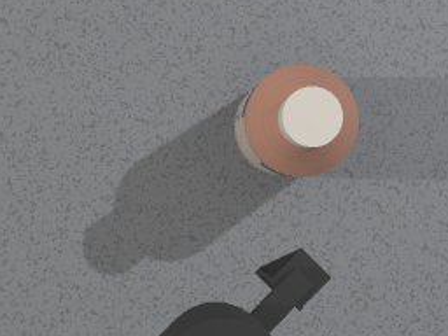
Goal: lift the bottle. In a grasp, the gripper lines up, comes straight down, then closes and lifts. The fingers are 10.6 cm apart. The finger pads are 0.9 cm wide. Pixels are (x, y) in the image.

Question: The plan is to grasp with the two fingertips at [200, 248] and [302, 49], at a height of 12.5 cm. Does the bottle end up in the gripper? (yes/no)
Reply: no
